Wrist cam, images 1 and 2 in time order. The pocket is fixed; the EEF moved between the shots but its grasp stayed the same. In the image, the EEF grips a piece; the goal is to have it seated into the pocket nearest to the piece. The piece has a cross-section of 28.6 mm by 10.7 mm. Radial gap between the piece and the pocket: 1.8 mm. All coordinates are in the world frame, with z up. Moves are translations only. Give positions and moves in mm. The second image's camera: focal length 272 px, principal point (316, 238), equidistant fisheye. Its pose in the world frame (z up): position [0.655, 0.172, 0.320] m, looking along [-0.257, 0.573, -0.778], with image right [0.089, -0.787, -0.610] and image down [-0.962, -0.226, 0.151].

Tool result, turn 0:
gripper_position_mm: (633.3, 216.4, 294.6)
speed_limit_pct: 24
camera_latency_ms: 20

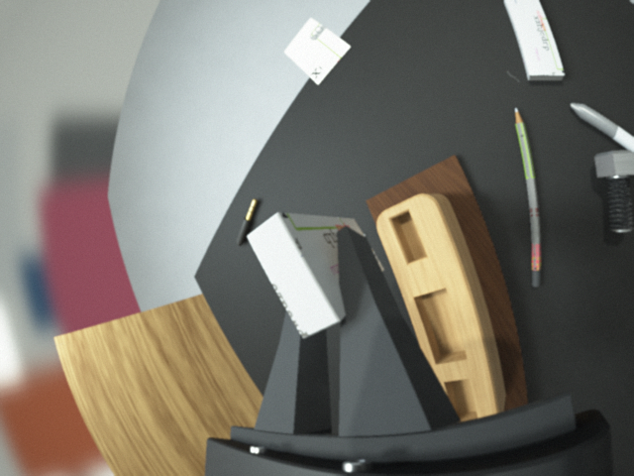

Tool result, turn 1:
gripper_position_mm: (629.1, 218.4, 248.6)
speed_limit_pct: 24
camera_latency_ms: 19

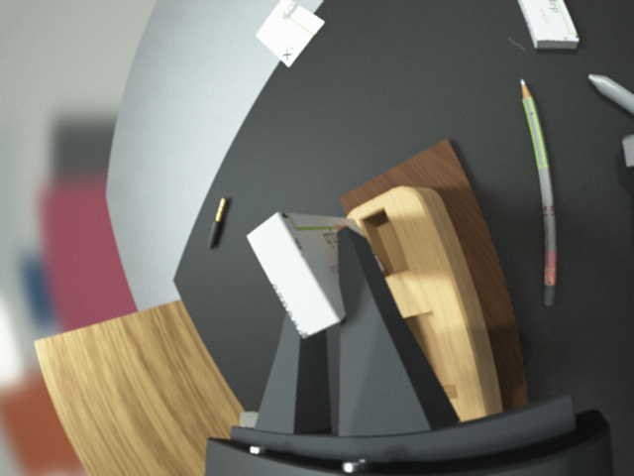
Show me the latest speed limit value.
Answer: 24%
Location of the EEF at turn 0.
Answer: (633.3, 216.4, 294.6)
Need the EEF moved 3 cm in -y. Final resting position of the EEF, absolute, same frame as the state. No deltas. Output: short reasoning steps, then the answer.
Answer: Now at (629.1, 218.4, 248.6)
Move by (0.0, -30.0, 0.0)
x: 629.1 + 0.0 = 629.1
y: 218.4 - 30.0 = 188.4
z: 248.6 + 0.0 = 248.6
So: (629.1, 188.4, 248.6)
